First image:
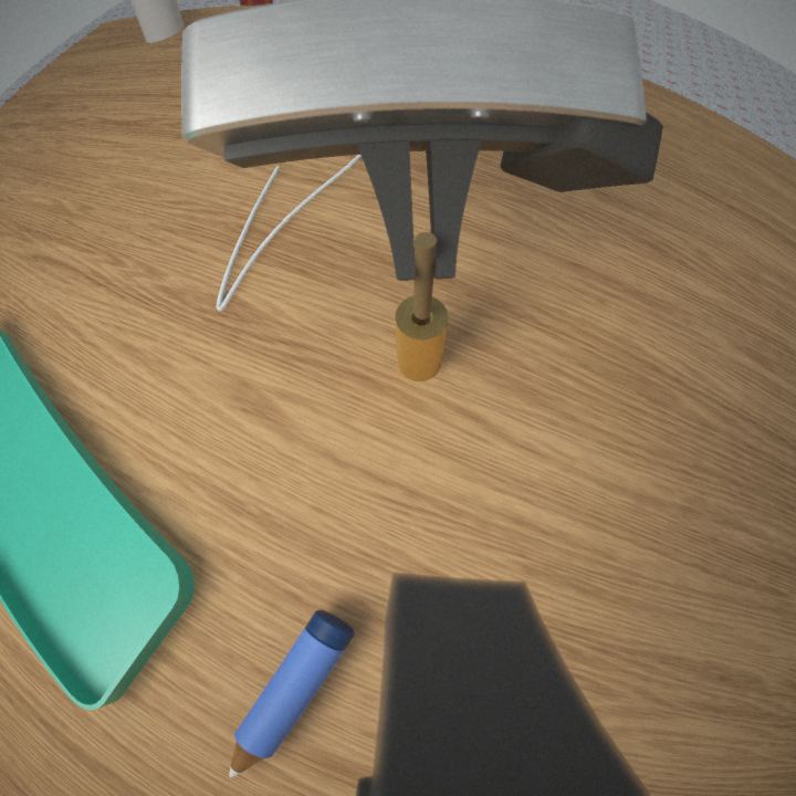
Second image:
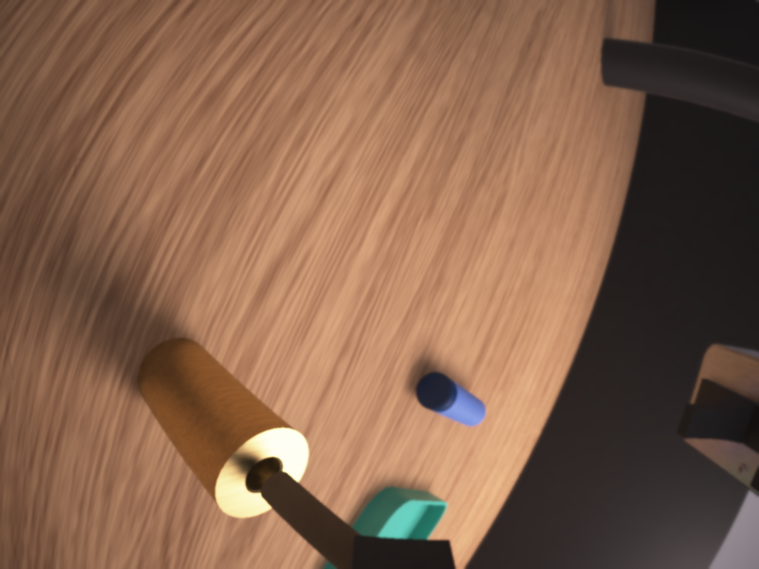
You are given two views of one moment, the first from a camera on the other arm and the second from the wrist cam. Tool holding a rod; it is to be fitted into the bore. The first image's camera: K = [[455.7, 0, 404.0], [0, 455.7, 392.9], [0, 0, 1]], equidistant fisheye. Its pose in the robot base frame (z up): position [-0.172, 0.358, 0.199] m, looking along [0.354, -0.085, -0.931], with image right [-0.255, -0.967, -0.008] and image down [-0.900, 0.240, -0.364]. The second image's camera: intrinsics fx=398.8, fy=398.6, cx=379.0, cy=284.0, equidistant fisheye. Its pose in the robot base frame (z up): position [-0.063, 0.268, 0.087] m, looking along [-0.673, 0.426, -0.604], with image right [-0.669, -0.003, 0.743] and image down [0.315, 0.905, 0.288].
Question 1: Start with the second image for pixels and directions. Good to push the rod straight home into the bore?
Yes. It's lined up and straight, so push it straight in.
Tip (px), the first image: (422, 311)
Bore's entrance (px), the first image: (421, 316)
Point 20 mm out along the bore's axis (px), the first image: (423, 288)
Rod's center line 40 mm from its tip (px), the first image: (425, 246)
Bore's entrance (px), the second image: (264, 475)
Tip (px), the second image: (275, 486)
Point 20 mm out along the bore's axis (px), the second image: (339, 543)
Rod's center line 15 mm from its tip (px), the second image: (332, 537)
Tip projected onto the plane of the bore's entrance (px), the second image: (264, 475)
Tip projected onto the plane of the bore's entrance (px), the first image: (422, 316)

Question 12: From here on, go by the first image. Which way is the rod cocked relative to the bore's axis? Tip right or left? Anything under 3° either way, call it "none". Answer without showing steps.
none
